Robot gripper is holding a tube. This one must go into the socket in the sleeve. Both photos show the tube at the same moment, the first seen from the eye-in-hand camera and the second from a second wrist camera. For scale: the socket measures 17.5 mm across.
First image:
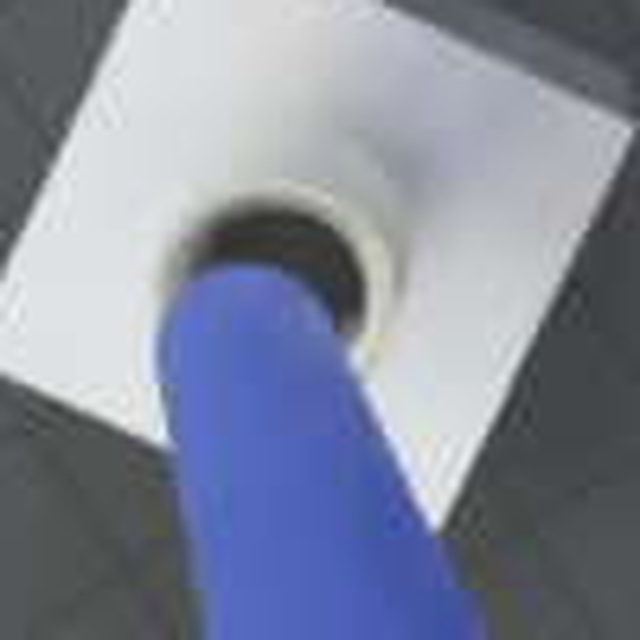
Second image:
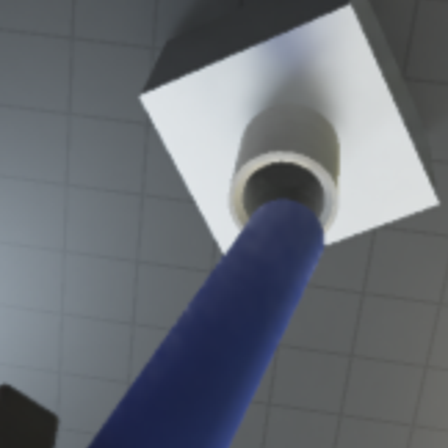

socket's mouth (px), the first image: x=273, y=302
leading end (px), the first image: x=244, y=352
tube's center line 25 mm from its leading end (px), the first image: x=271, y=432
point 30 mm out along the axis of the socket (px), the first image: x=236, y=385
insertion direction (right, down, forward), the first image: [-0.04, -0.16, 0.99]
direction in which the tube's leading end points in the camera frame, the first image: [-0.23, -0.16, 0.96]
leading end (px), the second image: x=285, y=237
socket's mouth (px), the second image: x=283, y=202
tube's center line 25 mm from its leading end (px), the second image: x=257, y=284
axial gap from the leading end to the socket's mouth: 15.8 mm
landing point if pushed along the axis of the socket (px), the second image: x=289, y=202
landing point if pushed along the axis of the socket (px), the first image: x=263, y=311
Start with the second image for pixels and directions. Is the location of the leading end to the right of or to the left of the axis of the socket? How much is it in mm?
1.3 mm right
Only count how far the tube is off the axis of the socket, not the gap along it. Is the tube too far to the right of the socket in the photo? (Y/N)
Y
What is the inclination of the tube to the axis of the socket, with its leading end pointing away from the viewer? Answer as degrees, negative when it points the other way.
7
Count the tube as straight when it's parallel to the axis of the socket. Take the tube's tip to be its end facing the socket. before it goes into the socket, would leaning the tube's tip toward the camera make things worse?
no
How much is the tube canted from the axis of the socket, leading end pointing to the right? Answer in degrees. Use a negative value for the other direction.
9
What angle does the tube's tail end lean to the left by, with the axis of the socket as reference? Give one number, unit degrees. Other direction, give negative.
9
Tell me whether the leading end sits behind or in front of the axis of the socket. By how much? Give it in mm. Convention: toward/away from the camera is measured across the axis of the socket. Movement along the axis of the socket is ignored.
0.1 mm in front
